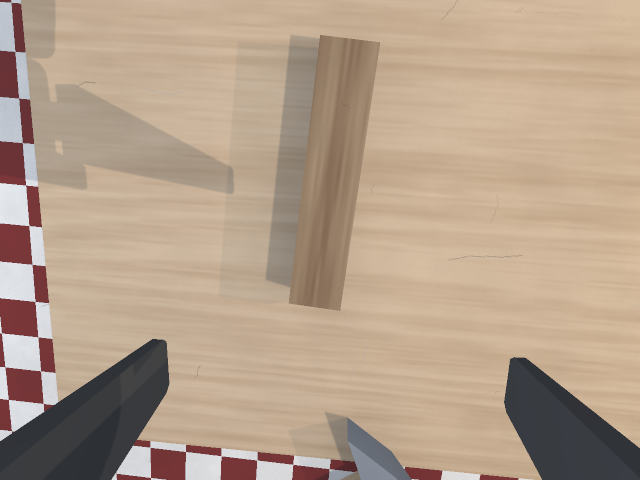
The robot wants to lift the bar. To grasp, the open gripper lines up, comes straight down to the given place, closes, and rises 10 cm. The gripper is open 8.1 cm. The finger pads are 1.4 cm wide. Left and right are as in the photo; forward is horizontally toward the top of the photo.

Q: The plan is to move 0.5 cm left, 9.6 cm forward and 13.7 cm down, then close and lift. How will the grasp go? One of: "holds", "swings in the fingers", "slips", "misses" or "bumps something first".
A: holds

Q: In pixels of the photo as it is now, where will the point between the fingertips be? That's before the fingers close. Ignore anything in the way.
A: (331, 66)

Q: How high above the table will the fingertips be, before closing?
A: 0.8 cm
